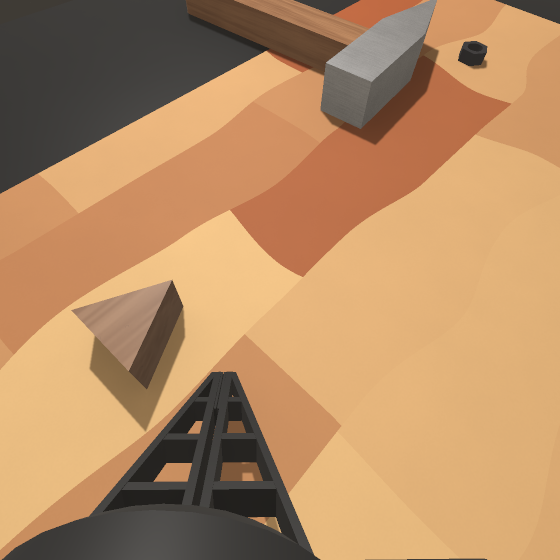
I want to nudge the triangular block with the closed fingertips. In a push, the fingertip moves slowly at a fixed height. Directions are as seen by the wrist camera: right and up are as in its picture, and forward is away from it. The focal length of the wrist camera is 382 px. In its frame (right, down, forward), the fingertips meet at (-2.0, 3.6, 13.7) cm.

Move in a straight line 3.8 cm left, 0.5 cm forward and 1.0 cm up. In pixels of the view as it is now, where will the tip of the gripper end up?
(123, 350)

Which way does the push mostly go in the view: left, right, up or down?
left

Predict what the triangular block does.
It slides, and turns clockwise by about 40° (seen from above).

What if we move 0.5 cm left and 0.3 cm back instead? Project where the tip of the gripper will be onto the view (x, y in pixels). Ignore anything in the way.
(207, 382)

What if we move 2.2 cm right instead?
(284, 380)

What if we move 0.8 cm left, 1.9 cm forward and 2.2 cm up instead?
(212, 313)

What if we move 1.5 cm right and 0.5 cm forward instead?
(266, 376)
